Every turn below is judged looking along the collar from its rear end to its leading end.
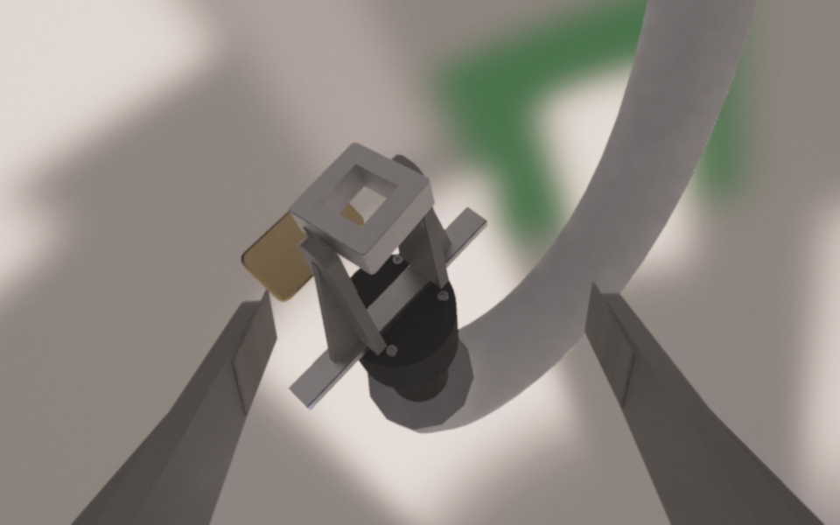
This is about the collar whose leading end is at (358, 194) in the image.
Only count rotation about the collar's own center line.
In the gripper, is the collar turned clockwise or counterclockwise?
Clockwise
